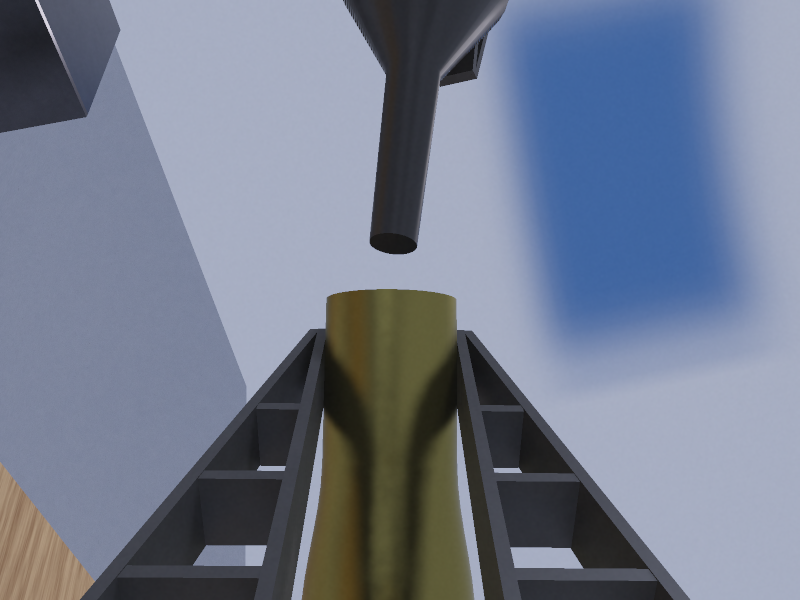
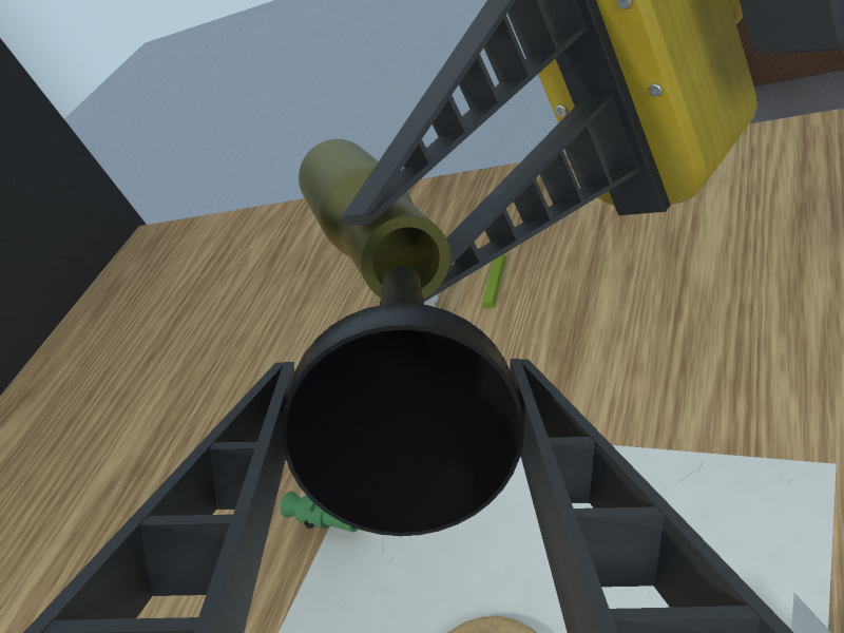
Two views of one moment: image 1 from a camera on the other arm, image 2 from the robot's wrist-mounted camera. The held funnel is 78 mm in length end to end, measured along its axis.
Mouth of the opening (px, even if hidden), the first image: (391, 300)
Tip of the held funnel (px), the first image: (393, 244)
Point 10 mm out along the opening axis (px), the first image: (392, 251)
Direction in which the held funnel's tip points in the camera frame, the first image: [-0.10, 0.93, -0.36]
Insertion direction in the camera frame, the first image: [-0.01, 0.99, -0.16]
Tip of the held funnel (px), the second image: (401, 283)
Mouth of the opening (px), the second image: (406, 260)
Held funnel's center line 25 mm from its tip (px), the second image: (402, 319)
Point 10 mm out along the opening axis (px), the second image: (415, 271)
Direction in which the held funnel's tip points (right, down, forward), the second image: [-0.03, -0.38, 0.93]
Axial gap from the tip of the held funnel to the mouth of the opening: 13 mm
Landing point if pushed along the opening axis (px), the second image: (391, 269)
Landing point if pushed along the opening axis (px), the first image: (392, 304)
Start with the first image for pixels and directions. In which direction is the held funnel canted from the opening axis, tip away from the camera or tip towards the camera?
Towards
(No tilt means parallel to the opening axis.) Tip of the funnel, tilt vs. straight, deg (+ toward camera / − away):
12°
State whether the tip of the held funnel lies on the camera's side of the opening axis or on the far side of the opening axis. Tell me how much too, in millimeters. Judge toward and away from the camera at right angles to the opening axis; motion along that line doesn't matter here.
5 mm to the far side
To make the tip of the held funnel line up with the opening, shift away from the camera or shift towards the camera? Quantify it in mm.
5 mm towards
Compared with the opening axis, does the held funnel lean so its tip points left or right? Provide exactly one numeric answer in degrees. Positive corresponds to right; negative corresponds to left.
-6
